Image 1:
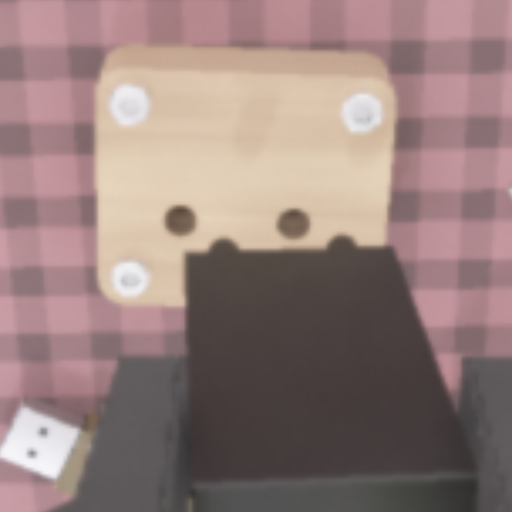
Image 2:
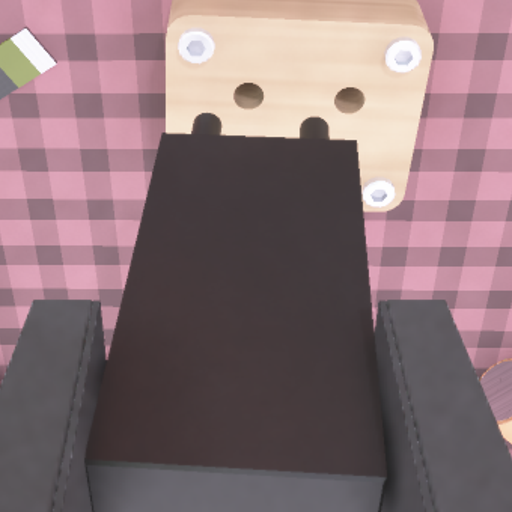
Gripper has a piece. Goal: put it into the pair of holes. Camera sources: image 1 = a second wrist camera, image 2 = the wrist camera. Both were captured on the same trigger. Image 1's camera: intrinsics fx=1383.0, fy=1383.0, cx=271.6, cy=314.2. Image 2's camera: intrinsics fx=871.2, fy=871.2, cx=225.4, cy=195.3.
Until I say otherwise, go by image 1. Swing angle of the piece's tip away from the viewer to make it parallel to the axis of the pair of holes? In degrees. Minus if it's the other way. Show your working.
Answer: If it were straight, the piece would be seen about 24° from end-on
It's seen about 24° from end-on
Its tail end leans 24 - 24 = 0°
Answer: 0
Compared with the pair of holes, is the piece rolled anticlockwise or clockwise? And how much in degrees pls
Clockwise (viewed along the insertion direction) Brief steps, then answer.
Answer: Across its tip, its midline runs from (207, 251) to (356, 247)
Matched to the pair of holes, that would run from (207, 248) to (356, 249)
So it's rolled about 2° anticlockwise
Answer: anticlockwise, 2°
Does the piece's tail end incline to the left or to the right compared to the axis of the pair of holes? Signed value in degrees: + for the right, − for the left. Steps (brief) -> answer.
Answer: Tip at (282, 249)
50 mm back along its center line: (313, 404)
If it were straight, that would be at (292, 408)
The difference has a component of 21.0 px to the right
At about 7.88 px/mm, that's 21.0 / 7.88 = 2.7 mm
Its tail end leans asin(2.7 / 50) = 3° that way, so its tip points to the left
Answer: +3
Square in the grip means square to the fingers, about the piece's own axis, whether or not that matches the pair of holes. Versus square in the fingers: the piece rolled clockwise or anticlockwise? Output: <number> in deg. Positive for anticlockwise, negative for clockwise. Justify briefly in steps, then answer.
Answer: Across its tip, its midline runs from (207, 251) to (356, 247)
Square in the fingers, that would run from (207, 251) to (356, 247)
So it's rolled about 0°
Answer: 0
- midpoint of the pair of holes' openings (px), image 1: (237, 222)
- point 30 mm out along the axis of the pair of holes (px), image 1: (236, 302)
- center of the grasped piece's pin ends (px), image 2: (260, 125)
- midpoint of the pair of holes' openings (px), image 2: (299, 98)
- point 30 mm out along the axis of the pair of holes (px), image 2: (308, 192)
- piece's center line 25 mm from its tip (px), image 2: (254, 211)
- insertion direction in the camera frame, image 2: [0.02, -0.59, 0.81]
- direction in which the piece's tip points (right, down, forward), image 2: [0.07, -0.60, 0.80]
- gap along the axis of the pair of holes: 10.2 mm
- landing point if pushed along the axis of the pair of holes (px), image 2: (260, 96)
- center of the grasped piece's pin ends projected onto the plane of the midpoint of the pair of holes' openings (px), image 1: (280, 224)
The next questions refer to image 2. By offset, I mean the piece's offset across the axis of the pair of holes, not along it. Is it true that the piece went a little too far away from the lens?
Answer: No
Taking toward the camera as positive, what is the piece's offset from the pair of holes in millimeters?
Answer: 1.0 mm
